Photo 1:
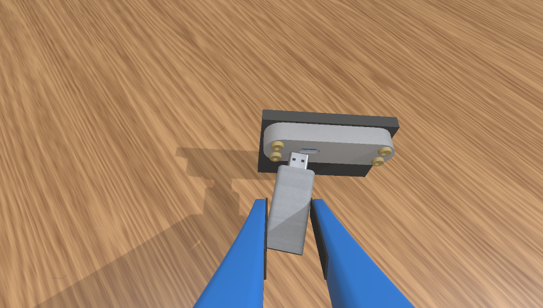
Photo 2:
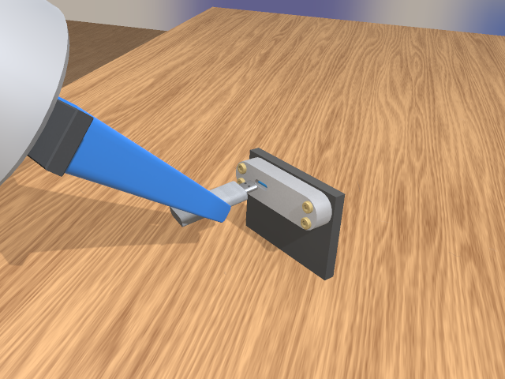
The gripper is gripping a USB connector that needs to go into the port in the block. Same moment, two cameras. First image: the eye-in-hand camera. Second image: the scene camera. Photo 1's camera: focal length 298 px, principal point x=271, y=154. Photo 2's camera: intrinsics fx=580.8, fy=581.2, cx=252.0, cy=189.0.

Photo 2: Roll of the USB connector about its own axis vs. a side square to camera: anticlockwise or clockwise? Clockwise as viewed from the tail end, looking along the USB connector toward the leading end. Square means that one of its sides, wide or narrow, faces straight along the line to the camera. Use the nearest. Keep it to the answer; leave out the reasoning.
Clockwise
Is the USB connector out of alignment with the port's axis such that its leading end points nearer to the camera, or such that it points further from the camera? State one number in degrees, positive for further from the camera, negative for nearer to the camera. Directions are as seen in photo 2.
-16
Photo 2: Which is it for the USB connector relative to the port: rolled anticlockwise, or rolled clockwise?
Anticlockwise
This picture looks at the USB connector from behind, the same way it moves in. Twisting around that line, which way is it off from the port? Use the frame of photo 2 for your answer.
Counterclockwise.
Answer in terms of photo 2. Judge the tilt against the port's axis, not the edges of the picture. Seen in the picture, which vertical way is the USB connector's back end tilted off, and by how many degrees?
Down, 5°
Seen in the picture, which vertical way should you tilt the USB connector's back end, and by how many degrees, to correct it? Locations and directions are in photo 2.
Up, 5°
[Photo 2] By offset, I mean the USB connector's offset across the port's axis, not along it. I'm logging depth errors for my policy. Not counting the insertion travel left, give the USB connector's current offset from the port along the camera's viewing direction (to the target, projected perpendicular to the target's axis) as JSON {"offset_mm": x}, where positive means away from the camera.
{"offset_mm": 4.0}
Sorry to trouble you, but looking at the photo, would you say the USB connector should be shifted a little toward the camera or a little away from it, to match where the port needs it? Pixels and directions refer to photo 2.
toward
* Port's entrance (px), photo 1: x=309, y=150
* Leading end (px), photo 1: x=299, y=154
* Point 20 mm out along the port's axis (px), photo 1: x=312, y=193
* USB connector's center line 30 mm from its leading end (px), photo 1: x=286, y=224
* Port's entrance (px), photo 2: x=261, y=185
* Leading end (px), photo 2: x=253, y=184
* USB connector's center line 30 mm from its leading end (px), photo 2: x=195, y=208
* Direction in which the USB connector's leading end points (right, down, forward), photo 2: [0.87, -0.36, 0.33]
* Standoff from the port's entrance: 1.0 mm
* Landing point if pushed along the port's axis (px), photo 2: x=255, y=183
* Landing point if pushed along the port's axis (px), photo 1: x=299, y=152
